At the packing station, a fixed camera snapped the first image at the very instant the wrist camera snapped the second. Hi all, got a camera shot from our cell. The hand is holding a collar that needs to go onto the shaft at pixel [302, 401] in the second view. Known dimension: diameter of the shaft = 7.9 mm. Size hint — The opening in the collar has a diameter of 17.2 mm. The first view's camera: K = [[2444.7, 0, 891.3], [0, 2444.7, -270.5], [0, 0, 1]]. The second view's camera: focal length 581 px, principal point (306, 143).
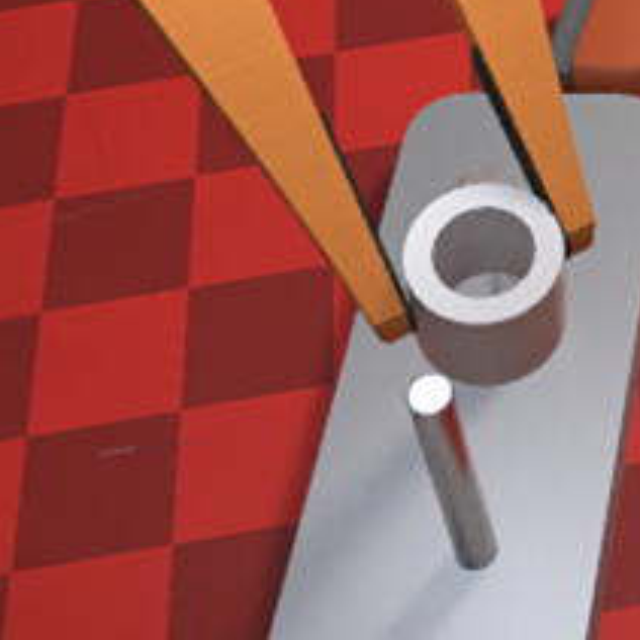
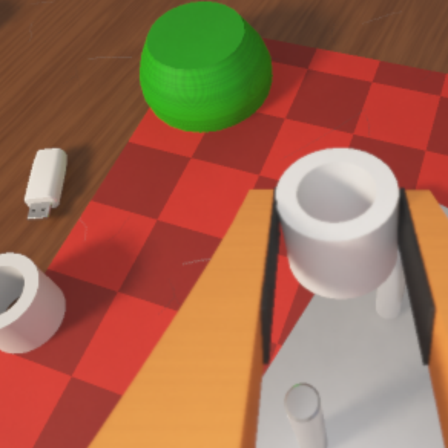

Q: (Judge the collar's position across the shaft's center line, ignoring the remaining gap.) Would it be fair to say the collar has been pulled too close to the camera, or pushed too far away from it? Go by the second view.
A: pushed
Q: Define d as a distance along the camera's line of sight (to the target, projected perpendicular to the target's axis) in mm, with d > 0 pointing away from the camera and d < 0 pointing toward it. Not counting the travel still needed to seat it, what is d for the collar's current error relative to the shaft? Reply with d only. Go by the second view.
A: 31.7
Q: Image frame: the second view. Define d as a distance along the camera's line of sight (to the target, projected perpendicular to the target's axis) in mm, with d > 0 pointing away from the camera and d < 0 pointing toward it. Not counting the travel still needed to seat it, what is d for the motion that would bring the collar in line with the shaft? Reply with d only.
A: -31.7
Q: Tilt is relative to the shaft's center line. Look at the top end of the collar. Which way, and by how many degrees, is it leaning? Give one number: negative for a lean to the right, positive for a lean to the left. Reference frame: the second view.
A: +2°
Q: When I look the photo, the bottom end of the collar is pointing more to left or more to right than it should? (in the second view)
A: right
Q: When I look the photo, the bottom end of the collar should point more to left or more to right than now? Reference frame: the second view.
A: left
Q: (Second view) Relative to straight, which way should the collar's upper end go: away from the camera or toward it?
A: Its upper end should go toward the camera.
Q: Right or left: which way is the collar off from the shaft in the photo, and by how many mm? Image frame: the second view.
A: Right, 12.6 mm
